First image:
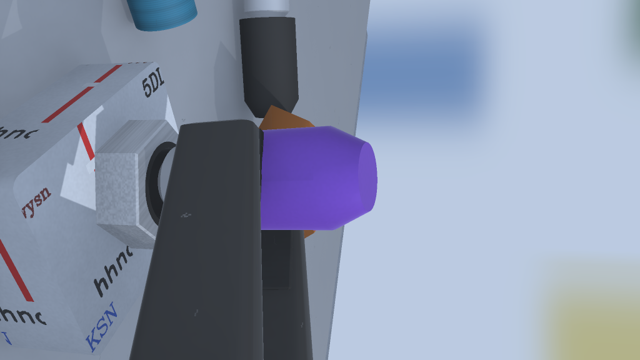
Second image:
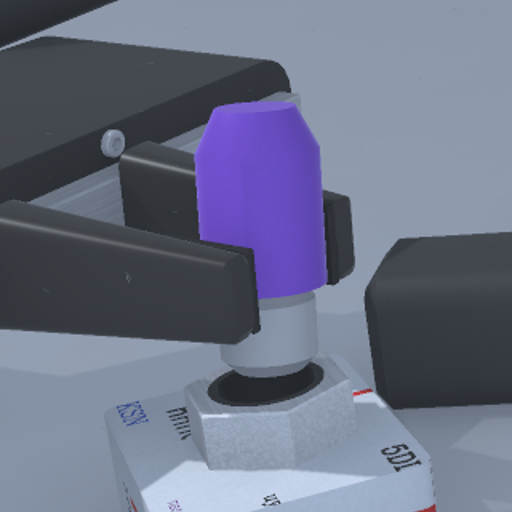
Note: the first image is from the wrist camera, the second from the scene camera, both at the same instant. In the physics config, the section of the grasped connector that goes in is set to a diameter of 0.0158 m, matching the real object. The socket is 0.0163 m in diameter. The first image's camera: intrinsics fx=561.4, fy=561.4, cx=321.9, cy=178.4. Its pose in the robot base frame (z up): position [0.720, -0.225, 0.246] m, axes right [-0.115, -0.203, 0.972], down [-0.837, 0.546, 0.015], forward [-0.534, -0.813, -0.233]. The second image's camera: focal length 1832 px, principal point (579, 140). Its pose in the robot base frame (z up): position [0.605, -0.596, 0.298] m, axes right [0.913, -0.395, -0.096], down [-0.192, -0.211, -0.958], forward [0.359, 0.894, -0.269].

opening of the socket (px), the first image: (168, 185)
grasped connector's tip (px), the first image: (173, 182)
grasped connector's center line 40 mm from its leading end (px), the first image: (352, 177)
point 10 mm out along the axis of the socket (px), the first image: (211, 186)
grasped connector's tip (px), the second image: (270, 367)
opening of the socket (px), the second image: (266, 382)
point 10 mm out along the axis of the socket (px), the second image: (257, 325)
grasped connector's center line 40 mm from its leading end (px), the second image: (256, 125)
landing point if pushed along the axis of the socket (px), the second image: (272, 378)
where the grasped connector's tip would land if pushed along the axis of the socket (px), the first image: (165, 182)
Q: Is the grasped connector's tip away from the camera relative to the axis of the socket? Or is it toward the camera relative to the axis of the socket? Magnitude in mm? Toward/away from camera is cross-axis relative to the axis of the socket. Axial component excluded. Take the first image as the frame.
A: toward, 1.4 mm
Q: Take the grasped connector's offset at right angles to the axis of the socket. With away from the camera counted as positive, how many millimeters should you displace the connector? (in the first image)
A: 1.4 mm
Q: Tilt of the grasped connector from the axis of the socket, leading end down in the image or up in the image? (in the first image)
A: down
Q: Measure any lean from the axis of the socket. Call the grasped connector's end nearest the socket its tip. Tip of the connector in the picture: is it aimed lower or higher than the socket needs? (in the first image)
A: lower
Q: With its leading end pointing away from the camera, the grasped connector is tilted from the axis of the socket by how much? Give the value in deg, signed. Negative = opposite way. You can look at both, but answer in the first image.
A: 7
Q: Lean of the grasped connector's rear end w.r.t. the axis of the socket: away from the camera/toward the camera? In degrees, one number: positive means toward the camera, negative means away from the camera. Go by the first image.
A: 7
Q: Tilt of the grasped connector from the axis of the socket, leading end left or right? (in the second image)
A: left
